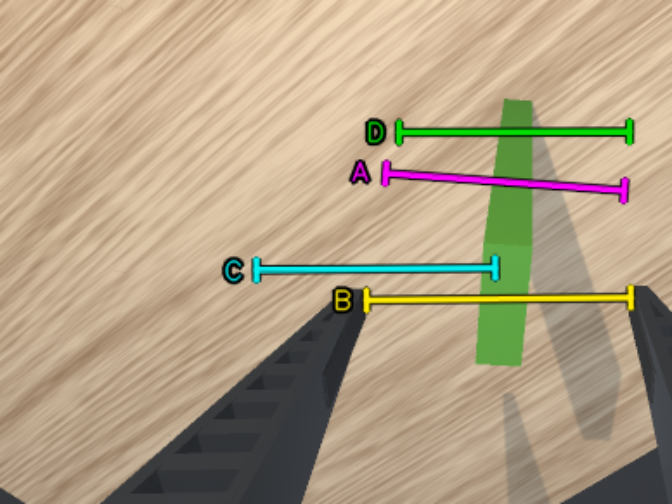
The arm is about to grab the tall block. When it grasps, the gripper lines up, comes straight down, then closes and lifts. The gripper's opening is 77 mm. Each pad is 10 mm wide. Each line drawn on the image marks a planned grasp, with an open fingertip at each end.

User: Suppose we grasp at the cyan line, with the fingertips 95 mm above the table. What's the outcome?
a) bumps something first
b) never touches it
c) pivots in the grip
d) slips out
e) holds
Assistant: a
